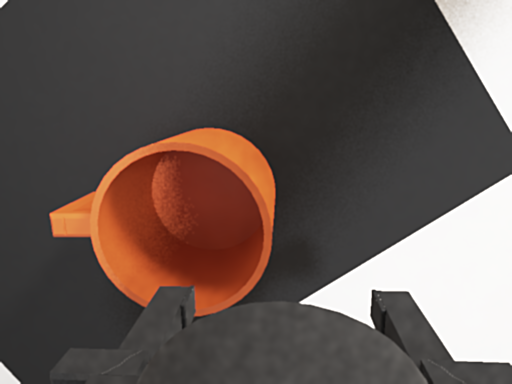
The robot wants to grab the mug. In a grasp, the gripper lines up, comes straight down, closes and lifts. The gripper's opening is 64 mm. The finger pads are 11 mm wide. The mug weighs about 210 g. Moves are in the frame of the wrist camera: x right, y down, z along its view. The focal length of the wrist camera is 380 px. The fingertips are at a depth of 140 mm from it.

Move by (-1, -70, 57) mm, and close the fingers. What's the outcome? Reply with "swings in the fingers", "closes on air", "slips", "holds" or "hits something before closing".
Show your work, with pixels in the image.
Open fingertips: (211, 133) and (335, 132)
Their height above the table: 43 mm
Way in: a finger hits the mug at (193, 152).
Answer: hits something before closing
